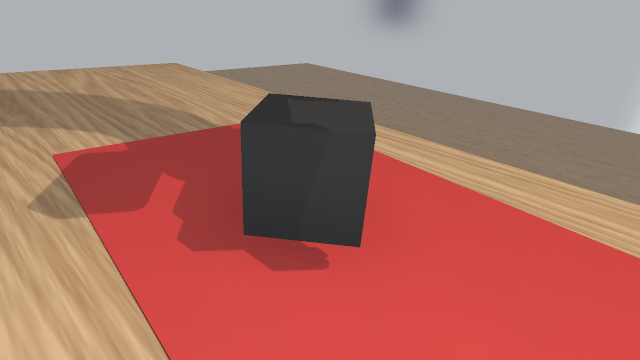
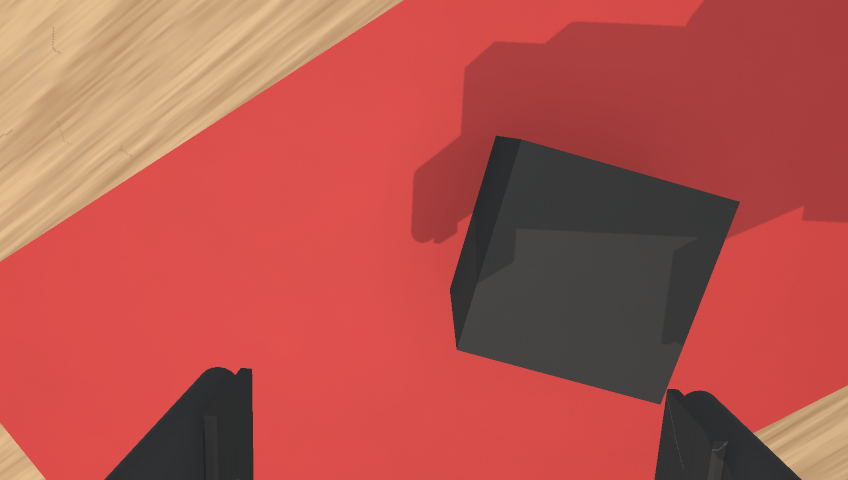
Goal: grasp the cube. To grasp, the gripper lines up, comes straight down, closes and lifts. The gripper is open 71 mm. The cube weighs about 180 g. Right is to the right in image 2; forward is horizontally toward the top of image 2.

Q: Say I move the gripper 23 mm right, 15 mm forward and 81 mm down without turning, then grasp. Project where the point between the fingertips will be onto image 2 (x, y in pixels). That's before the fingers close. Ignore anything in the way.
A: [520, 255]

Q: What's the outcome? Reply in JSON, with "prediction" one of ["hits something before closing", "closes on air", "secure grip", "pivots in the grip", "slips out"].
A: {"prediction": "hits something before closing"}
